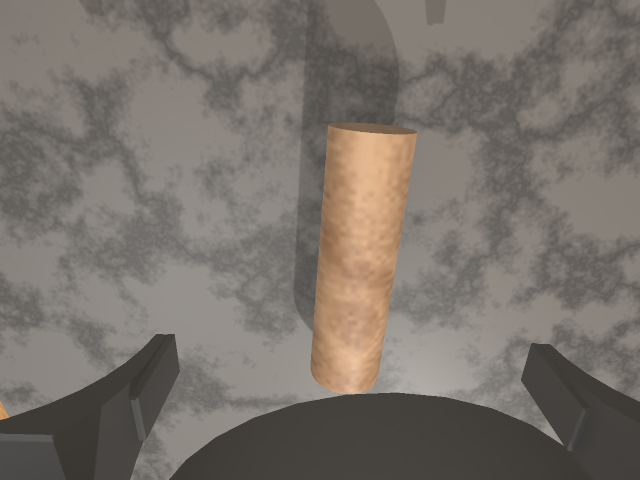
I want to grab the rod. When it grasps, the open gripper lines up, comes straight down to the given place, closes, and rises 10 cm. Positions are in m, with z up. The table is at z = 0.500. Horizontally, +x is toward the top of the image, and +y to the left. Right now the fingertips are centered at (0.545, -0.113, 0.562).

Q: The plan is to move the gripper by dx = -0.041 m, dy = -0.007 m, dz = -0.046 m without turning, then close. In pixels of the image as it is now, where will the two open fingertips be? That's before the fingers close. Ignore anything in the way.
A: (244, 358) and (468, 364)

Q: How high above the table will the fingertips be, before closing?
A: 0.015 m

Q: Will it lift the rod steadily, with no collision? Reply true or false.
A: true
